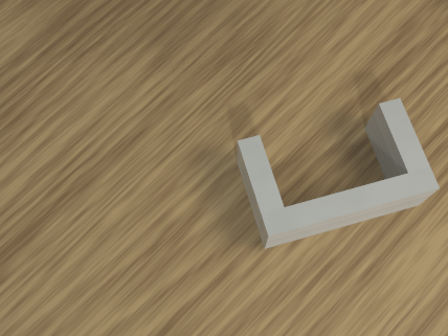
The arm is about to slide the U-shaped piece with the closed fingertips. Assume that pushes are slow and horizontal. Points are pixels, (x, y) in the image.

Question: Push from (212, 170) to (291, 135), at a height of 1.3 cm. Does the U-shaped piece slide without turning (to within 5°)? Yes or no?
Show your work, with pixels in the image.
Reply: In the image, it goes mostly right.
The center of mass is at (336, 187).
The push's line passes above the center of mass.
Pushing right, above the center of mass, turns it clockwise.
Answer: No
